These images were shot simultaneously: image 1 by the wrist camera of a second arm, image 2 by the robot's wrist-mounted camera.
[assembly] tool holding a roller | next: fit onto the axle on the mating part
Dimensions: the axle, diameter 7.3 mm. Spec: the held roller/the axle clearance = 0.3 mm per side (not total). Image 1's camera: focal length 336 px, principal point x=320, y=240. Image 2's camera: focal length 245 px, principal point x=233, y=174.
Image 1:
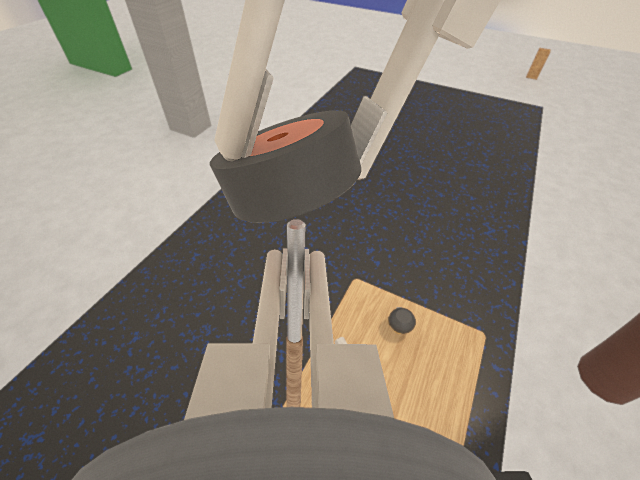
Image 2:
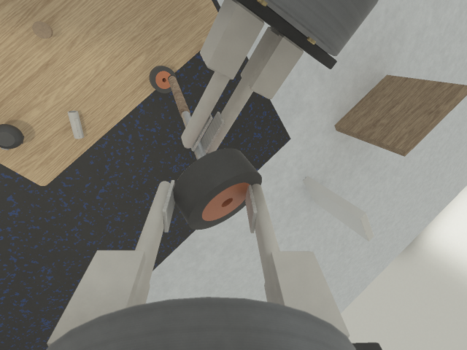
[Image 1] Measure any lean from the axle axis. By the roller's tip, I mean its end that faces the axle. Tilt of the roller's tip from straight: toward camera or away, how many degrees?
Toward, 3°
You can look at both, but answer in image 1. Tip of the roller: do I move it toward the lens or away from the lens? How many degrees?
Away from the lens, 3°
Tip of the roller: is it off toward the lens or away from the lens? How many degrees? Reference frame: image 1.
Toward the lens, 3°
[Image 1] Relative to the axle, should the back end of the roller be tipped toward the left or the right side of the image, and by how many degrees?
Toward the right side, 20 degrees
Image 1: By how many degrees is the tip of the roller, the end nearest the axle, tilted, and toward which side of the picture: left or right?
20° to the right
